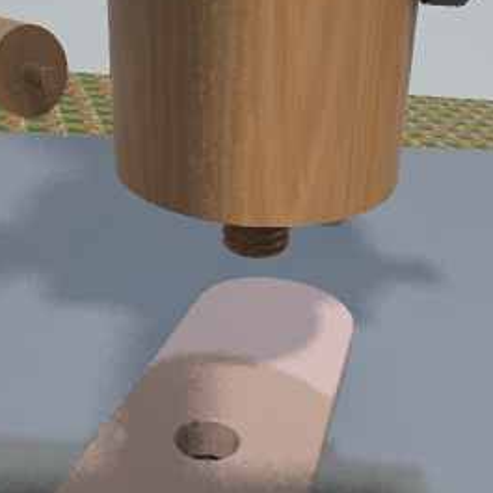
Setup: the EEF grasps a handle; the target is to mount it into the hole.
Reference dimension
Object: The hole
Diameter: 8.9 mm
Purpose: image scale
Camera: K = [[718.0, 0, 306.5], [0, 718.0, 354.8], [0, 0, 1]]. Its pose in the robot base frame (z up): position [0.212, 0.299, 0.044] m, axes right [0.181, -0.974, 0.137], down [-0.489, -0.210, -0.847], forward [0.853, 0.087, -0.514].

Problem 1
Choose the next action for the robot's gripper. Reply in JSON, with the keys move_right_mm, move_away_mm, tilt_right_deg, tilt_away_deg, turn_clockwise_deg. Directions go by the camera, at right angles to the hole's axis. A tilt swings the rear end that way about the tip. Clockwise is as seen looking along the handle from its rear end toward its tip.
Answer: {"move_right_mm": -3.7, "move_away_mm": 0.3, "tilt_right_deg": 4, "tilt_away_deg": 5, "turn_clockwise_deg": 0}

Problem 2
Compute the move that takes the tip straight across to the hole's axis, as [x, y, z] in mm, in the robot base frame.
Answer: [-0.6, 3.7, 0.0]

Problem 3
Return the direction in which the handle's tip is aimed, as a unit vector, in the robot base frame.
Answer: [0.11, -0.04, -0.99]

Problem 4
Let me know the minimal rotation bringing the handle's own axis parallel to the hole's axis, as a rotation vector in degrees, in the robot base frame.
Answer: [2, 6, 0]

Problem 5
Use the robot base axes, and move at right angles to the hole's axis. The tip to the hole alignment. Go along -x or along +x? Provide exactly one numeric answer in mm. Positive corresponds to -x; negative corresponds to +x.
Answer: 1
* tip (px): [255, 243]
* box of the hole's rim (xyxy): [175, 419, 239, 459]
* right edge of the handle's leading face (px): [287, 245]
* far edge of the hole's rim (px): [210, 419]
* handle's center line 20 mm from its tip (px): [262, 69]
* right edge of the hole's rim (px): [239, 441]
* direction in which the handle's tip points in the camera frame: [-0.08, 0.80, 0.60]
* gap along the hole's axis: 30 mm
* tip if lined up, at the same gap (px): [224, 239]
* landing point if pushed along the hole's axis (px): [234, 441]
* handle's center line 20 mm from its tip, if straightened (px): [274, 67]
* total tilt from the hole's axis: 6.6 degrees
